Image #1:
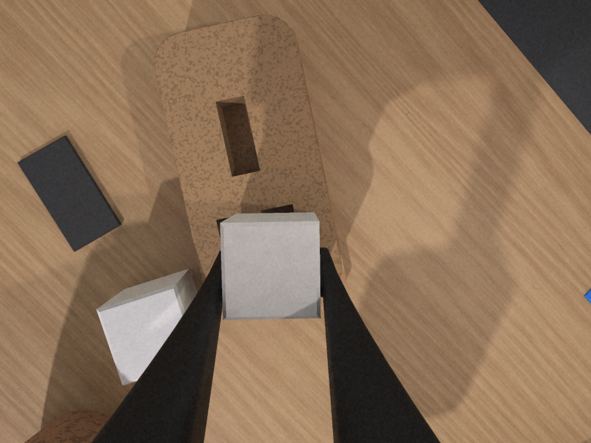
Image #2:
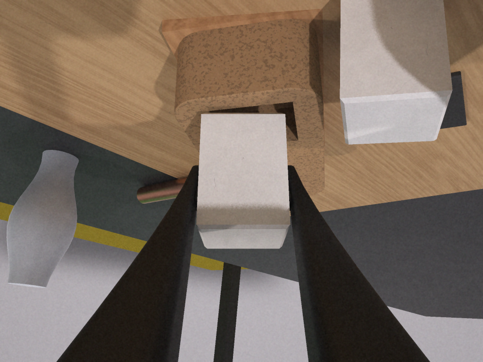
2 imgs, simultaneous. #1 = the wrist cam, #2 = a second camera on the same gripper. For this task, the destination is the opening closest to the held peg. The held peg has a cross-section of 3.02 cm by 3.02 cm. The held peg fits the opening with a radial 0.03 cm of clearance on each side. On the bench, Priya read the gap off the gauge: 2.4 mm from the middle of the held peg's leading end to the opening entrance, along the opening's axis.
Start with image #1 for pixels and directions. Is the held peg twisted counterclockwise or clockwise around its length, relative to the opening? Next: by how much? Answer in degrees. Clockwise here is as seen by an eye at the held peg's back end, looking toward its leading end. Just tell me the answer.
11 degrees clockwise

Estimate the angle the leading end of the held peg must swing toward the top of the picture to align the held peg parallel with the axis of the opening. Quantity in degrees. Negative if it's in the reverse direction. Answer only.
-1
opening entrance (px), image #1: (262,250)
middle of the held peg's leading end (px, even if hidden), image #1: (276,251)
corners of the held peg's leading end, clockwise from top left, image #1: (239,216), (311,215), (312,285), (241,287)
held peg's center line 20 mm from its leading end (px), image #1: (273,259)
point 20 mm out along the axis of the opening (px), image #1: (258,257)
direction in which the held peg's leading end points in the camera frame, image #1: [-0.01, -0.09, 1.00]
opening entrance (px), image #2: (256,126)
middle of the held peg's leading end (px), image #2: (243,131)
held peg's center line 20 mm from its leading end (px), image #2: (243,178)
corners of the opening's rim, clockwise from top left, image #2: (209,110), (292,101), (298,140), (227,147)
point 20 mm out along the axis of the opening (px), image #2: (257,173)
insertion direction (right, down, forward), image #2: [-0.01, -0.93, 0.36]
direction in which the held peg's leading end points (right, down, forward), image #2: [0.00, -0.93, 0.38]
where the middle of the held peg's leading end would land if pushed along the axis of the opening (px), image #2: (243,126)
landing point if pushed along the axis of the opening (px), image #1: (276,250)
